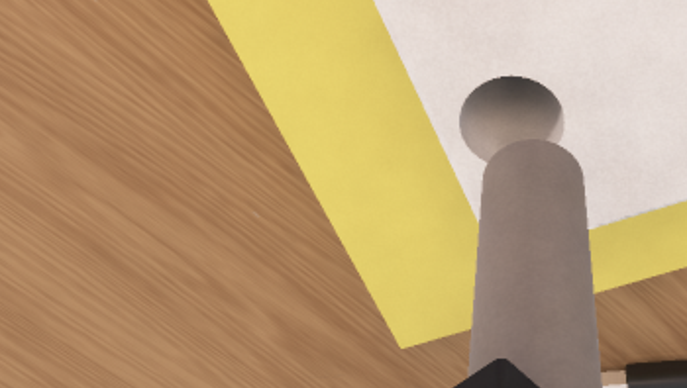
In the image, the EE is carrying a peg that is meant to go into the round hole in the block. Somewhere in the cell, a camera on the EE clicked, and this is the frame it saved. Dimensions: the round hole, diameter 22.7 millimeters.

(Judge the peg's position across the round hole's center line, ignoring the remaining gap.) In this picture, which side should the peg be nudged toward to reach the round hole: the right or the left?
It should be nudged toward the left.

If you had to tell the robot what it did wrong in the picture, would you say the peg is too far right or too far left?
I'd say it's too far right.

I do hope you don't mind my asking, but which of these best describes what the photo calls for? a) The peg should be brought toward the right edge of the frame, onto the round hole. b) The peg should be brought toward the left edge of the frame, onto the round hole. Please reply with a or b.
b

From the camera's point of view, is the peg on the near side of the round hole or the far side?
The near side.

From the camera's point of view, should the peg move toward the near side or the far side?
Toward the far side.

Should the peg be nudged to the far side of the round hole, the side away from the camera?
Yes
